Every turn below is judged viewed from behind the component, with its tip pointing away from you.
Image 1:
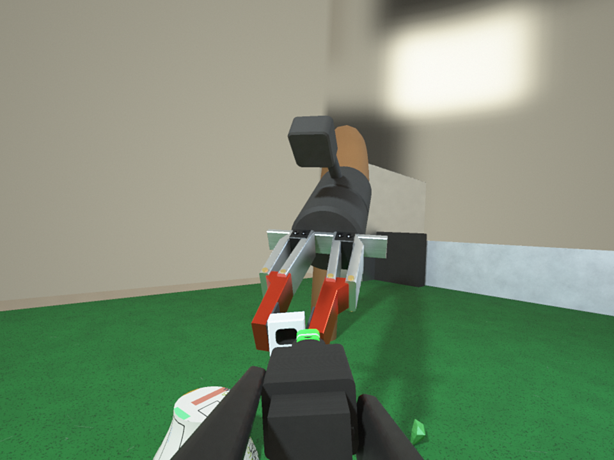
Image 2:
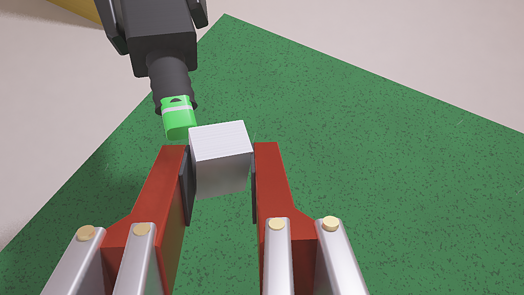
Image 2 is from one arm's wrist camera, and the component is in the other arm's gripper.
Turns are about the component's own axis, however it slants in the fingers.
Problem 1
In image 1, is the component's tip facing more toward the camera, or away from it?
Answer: Away
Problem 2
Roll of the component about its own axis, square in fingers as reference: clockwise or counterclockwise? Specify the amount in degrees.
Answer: Counterclockwise, 17.3°
